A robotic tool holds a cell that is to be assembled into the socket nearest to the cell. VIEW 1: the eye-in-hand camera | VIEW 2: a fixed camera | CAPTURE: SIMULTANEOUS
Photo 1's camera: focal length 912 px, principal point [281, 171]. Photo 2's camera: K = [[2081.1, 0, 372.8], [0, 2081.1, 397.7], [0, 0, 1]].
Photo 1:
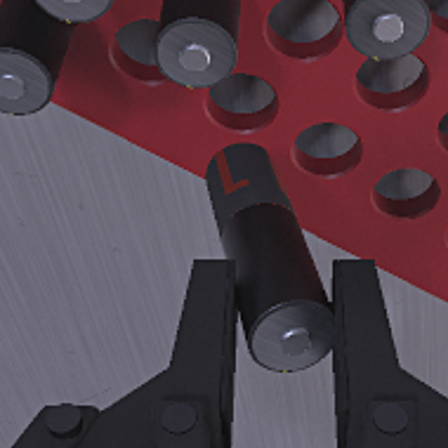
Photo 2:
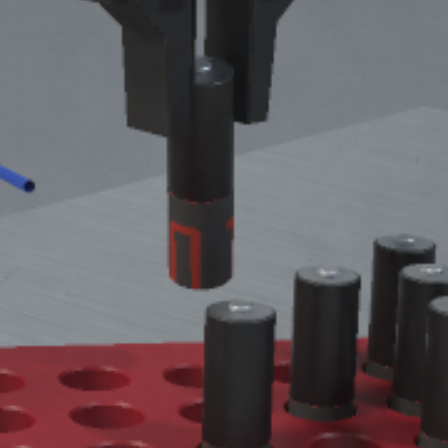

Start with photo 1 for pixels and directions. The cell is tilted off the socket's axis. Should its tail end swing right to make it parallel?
no

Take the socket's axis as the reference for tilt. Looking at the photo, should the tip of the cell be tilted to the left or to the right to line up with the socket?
To the right.

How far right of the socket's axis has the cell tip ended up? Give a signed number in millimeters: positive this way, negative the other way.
1

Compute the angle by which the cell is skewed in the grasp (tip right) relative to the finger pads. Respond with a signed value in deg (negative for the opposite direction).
-11

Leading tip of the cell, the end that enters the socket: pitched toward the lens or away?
Away

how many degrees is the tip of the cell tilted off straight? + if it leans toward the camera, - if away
-10°

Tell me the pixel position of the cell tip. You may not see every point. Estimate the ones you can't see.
[240, 173]

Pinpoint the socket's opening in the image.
[241, 104]

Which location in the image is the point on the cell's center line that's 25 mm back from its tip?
[263, 245]

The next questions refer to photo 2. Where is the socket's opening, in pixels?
[198, 375]

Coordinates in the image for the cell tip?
[201, 274]

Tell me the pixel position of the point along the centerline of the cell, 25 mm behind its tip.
[200, 175]

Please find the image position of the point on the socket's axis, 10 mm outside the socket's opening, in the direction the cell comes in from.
[199, 333]

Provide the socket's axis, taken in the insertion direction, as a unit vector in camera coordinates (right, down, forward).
[-0.06, 0.94, 0.34]

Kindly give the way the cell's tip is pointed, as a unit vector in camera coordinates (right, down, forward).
[-0.04, 0.82, 0.57]

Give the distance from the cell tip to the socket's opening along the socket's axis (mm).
24

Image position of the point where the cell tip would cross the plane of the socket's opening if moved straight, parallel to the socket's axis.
[198, 376]

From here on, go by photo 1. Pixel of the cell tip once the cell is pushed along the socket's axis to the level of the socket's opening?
[244, 101]
